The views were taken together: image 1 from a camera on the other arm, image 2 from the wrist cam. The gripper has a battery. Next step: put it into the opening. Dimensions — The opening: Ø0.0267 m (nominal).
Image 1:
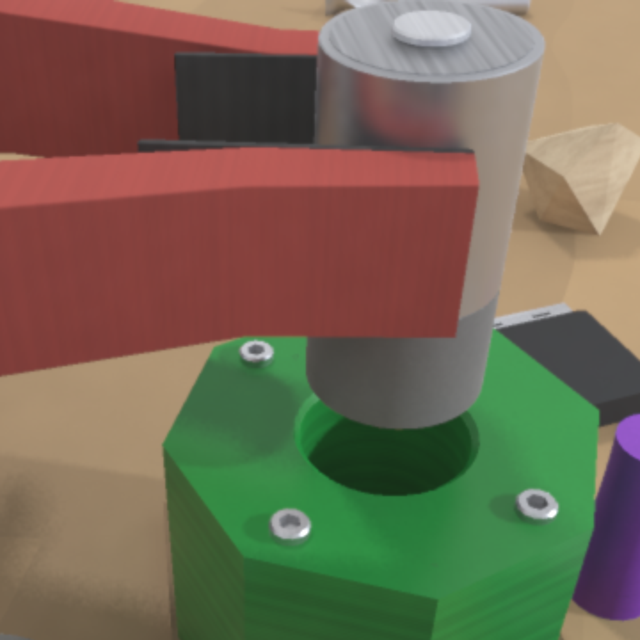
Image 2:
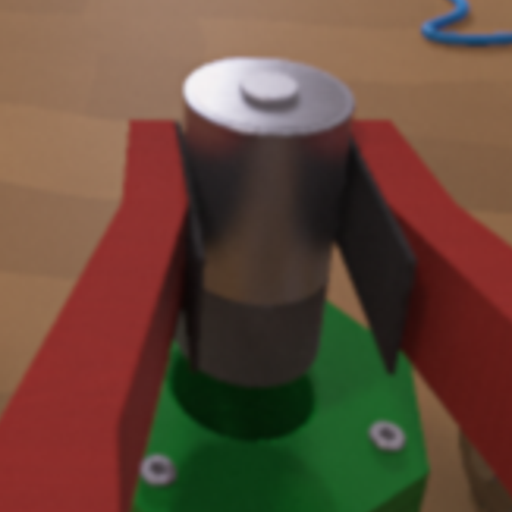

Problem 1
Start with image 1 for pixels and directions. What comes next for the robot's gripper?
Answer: It's lined up and straight, so guide it straight in.
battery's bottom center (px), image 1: (392, 373)
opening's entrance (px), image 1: (385, 431)
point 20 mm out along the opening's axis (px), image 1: (396, 325)
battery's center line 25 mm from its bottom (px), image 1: (409, 224)
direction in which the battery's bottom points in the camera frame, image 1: [0.03, 0.75, 0.66]
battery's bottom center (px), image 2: (244, 335)
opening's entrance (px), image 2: (242, 381)
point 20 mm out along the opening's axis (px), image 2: (249, 297)
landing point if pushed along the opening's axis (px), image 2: (240, 380)
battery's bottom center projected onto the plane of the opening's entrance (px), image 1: (386, 430)
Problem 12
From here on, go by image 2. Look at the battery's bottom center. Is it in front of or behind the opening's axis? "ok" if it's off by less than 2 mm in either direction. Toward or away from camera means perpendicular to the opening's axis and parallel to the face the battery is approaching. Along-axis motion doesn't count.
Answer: ok
